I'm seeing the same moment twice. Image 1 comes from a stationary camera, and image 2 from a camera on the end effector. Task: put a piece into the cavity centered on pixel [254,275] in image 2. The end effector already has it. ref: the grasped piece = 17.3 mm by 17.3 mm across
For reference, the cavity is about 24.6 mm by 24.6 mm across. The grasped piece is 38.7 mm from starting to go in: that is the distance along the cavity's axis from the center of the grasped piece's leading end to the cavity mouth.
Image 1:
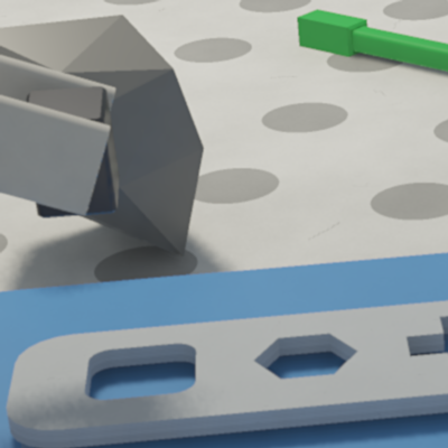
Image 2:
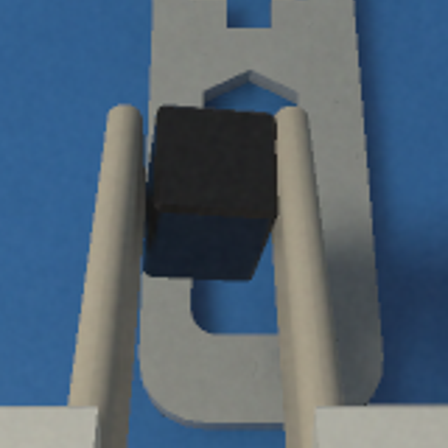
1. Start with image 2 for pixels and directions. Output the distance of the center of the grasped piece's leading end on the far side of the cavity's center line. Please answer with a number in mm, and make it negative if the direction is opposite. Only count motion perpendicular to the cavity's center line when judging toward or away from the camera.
-10.0
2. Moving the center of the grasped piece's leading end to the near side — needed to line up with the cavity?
No
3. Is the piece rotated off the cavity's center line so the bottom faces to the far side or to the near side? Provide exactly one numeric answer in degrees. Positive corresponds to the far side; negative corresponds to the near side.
-1
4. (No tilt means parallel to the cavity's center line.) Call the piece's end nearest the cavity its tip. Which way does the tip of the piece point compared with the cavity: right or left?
Left
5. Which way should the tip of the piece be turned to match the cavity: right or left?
Right
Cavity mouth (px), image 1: (141, 370)
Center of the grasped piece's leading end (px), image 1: (79, 198)
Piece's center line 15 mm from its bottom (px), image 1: (69, 138)
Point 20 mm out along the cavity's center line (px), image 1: (130, 290)
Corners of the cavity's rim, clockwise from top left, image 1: (89, 351), (196, 341), (195, 391), (83, 401)
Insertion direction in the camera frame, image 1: [0.05, 0.89, 0.45]
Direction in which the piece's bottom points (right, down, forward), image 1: [0.03, 0.83, 0.55]
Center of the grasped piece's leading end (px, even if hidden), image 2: (198, 231)
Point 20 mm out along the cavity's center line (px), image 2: (258, 229)
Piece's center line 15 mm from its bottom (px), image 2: (210, 185)
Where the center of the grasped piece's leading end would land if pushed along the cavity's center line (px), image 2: (199, 320)
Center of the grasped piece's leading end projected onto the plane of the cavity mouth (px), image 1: (101, 353)
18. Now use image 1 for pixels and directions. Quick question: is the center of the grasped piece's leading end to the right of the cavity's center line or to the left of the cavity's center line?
Left
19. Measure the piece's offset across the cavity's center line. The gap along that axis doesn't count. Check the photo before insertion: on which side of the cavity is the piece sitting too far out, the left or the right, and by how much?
The left, 8.3 mm
